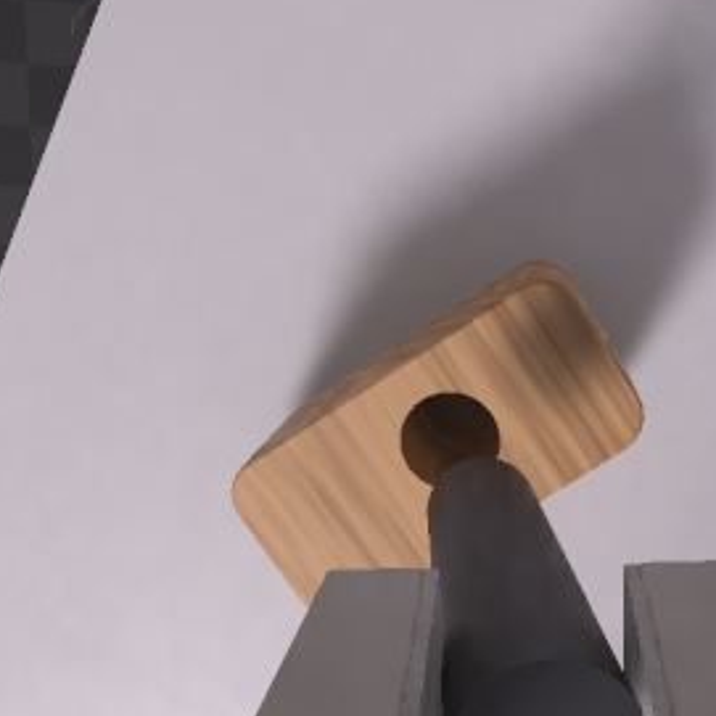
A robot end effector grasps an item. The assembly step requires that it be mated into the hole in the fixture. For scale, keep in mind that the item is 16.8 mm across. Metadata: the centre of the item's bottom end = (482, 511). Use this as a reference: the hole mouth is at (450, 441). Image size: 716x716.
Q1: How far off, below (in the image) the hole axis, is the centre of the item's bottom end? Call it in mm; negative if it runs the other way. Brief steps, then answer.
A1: Tip at (482, 511), hole at (450, 441)
Gap along the axis ≈ 22.5 mm
Pushed straight in, it lands at (486, 472)
Its miss has a component of 31.5 px toward the bottom of the picture
Scale that way ≈ 5.67 px/mm
Offset = 31.5 / 5.67 = 5.6 mm
So: +5.6

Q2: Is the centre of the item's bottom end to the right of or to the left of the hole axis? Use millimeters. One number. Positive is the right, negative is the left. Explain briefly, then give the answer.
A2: Tip at (482, 511), hole at (450, 441)
Gap along the axis ≈ 22.5 mm
Pushed straight in, it lands at (486, 472)
Its miss has a component of 36.1 px to the right
Scale that way ≈ 5.85 px/mm
Offset = 36.1 / 5.85 = 6.2 mm
So: +6.2

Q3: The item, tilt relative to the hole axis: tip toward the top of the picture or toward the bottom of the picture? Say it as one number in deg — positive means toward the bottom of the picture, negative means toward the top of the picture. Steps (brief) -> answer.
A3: Tip at (482, 511)
50 mm back along its center line: (511, 618)
If it were straight, that would be at (467, 642)
The difference has a component of 22.5 px toward the top of the picture
At about 8.44 px/mm, that's 22.5 / 8.44 = 2.7 mm
Its back end leans asin(2.7 / 50) = 3° that way, so its tip points toward the bottom of the picture
So: +3

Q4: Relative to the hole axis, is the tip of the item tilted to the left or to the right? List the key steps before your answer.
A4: Tip at (482, 511)
50 mm back along its center line: (511, 618)
If it were straight, that would be at (467, 642)
The difference has a component of 44.6 px to the right
At about 9.06 px/mm, that's 44.6 / 9.06 = 4.9 mm
Its back end leans asin(4.9 / 50) = 6° that way, so its tip points to the left
So: left

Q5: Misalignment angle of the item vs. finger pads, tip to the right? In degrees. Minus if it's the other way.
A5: -6

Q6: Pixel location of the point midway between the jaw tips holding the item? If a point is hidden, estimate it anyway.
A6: (533, 652)

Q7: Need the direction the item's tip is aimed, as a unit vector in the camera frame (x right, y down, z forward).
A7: [-0.09, -0.20, 0.98]

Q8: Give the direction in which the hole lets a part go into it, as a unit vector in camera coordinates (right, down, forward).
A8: [0.01, -0.25, 0.97]
